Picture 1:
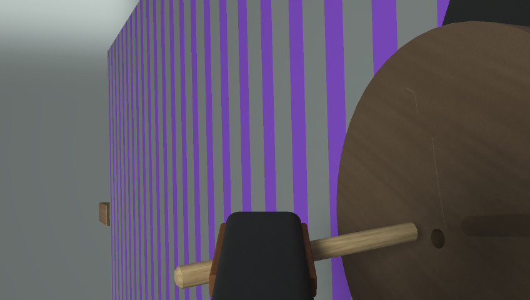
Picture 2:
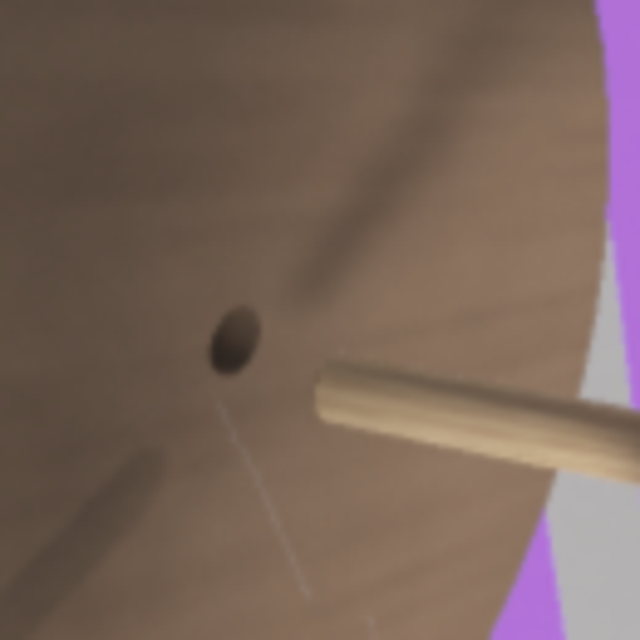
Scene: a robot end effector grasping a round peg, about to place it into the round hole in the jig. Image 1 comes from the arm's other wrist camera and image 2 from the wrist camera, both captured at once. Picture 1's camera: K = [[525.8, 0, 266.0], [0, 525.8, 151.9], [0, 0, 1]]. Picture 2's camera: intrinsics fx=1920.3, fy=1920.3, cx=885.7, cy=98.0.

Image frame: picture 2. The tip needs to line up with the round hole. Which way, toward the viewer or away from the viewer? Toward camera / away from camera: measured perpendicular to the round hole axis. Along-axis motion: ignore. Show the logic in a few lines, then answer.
Picture 2: tip at (327, 385), round hole at (235, 341)
Picture 1: tip at (414, 230), round hole at (437, 238)
Let g be the gap along the axis, d the offset away from picture 2's camera, and s the offset downward in picture 2
s ≈ 1.2 mm
In picture 2 it looks 7.9 mm out along the axis: 0.79 g + 0.61 d = 7.9
In picture 1 it looks -2.9 mm across the axis (down is positive): -0.85 d - 0.53 s = -2.9
Solving: g = 7.9 mm, d = 2.7 mm
Answer: toward
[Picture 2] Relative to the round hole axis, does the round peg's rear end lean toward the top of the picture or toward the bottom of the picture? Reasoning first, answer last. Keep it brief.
Tip at (327, 385)
20 mm back along its center line: (538, 427)
If it were straight, that would be at (538, 450)
The difference has a component of 21.7 px toward the top of the picture
At about 13.41 px/mm, that's 21.7 / 13.41 = 1.6 mm
Its rear end leans asin(1.6 / 20) = 5° that way, so its tip points toward the bottom of the picture
Answer: up
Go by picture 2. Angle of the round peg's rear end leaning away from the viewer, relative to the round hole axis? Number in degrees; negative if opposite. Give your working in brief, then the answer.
If it were straight, the round peg would be seen about 55° from end-on
It's seen about 53° from end-on
Its rear end leans 55 - 53 = 2° toward the viewer, so its tip points away from the viewer
Answer: -2
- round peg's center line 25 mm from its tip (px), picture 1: (340, 245)
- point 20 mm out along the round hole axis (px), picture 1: (382, 244)
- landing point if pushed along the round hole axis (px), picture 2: (249, 361)
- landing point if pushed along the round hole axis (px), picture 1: (435, 229)
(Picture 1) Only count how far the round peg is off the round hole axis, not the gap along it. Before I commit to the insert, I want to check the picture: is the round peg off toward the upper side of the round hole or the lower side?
It's off toward the upper side in the picture.
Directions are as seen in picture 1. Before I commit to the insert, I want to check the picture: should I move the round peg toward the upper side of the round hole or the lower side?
Move it toward the lower side in the picture.
